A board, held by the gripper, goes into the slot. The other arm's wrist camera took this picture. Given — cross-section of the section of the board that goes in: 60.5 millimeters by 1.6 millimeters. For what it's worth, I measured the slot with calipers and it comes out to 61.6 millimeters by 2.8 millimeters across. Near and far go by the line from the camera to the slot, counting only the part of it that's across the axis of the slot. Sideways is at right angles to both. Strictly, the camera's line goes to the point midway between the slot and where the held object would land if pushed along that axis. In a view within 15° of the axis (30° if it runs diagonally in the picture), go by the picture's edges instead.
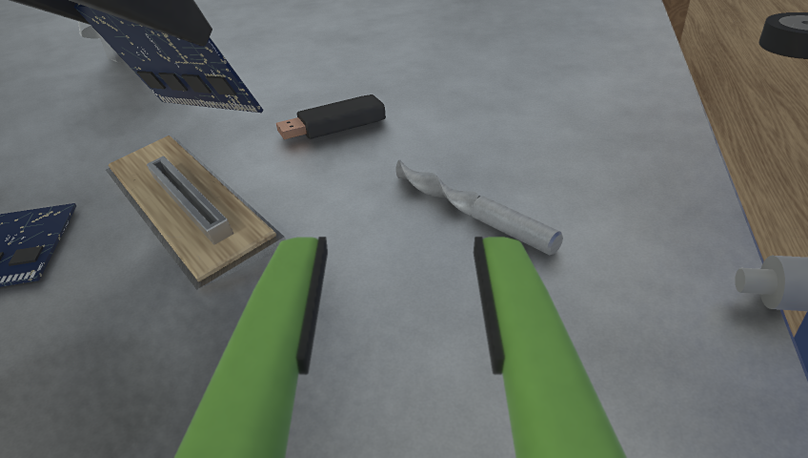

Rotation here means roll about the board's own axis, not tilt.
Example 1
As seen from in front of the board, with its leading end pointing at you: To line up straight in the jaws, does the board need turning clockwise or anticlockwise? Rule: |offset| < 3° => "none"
anticlockwise
